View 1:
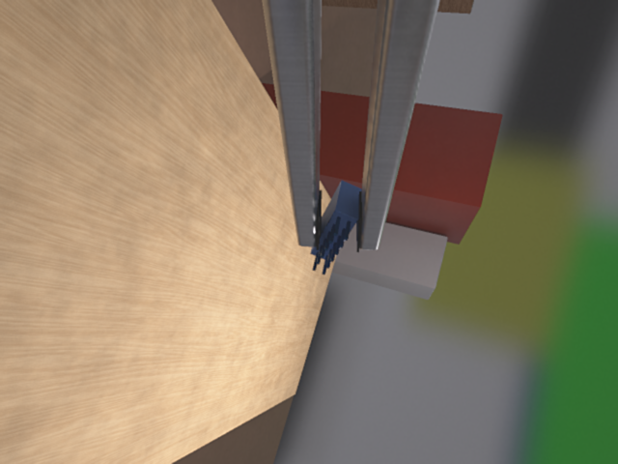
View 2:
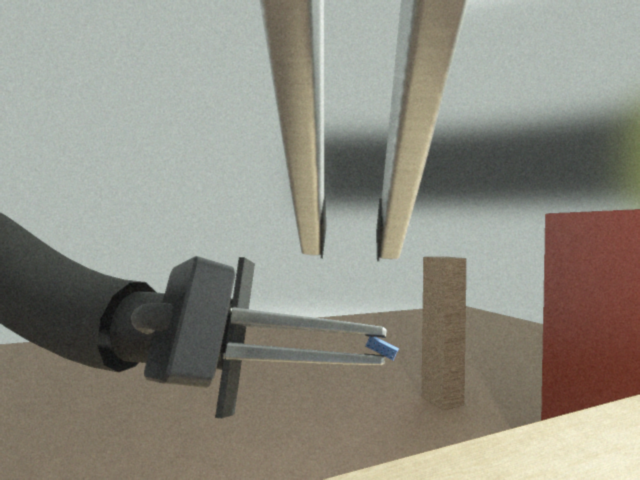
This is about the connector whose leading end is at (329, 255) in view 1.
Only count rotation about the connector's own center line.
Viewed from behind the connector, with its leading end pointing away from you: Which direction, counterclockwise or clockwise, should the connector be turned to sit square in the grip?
clockwise

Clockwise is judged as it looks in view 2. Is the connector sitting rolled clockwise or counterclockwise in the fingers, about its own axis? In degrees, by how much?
clockwise, 22 degrees

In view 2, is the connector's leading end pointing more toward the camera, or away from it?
toward
